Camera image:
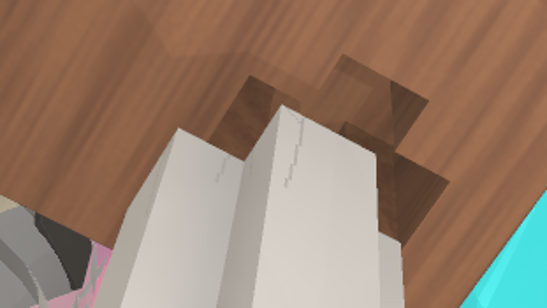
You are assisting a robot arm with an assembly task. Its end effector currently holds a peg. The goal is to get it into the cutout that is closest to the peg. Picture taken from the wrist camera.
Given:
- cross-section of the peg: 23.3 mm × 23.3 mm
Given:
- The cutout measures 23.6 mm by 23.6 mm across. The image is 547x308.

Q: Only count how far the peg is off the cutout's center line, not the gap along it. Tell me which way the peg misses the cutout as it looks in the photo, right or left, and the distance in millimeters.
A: Left, 5.4 millimeters
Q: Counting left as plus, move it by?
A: -5.4 mm
